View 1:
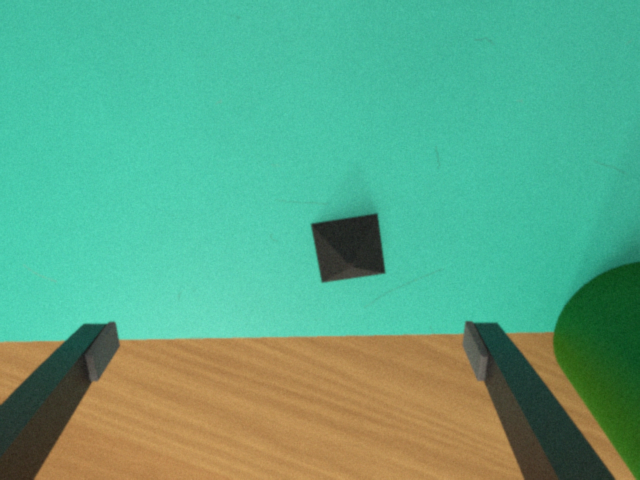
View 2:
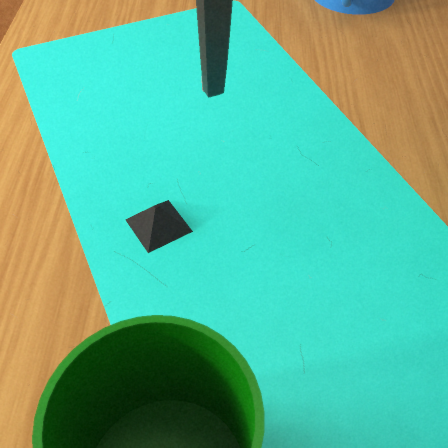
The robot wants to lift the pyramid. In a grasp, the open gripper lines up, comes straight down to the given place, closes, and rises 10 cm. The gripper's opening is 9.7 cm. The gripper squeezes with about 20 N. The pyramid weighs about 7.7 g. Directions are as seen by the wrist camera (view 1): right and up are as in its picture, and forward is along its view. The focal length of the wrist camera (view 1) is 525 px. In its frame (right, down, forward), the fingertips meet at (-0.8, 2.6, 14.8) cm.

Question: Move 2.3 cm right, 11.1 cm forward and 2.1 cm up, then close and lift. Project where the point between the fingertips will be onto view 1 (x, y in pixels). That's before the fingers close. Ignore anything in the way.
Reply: (349, 251)

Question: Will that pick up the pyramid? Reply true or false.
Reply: false
